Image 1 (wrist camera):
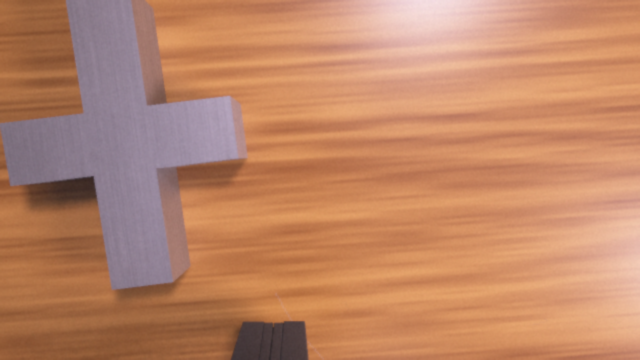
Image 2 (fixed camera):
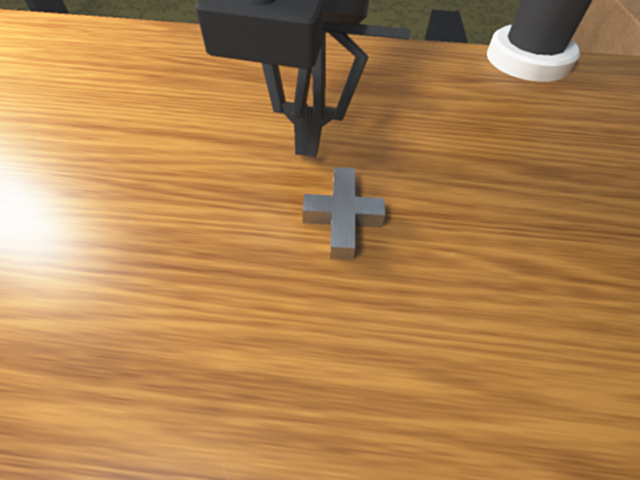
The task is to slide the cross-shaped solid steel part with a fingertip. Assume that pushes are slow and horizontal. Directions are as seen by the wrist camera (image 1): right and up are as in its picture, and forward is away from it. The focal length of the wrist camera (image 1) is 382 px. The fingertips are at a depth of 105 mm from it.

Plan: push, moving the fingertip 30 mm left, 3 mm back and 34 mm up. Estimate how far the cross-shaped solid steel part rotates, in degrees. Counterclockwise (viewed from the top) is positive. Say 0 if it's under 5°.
-22

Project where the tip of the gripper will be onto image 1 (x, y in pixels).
(162, 214)
